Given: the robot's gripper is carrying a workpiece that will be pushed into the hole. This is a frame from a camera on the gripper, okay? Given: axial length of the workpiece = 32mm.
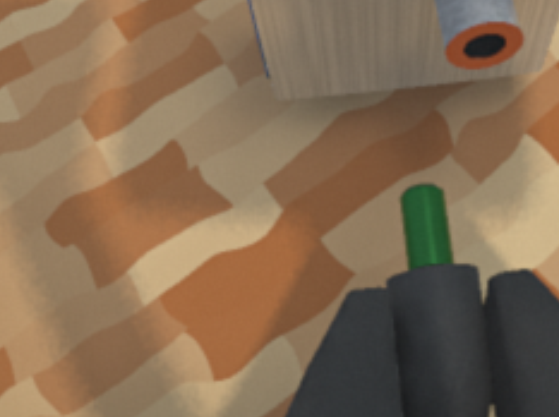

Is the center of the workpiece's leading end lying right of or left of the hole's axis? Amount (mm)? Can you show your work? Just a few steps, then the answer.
Tip at [421, 188], hole at [484, 46]
Gap along the axis ≈ 20.2 mm
Pushed straight in, it lands at [400, 52]
Its miss has a component of 84.1 px left
Scale that way ≈ 7.25 px/mm
Offset = 84.1 / 7.25 = 11.6 mm
=> Left, 11.6 mm
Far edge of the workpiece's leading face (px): [423, 194]
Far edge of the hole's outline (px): [486, 58]
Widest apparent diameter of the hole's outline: 44 px
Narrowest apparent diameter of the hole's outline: 24 px
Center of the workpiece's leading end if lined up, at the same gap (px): [515, 179]
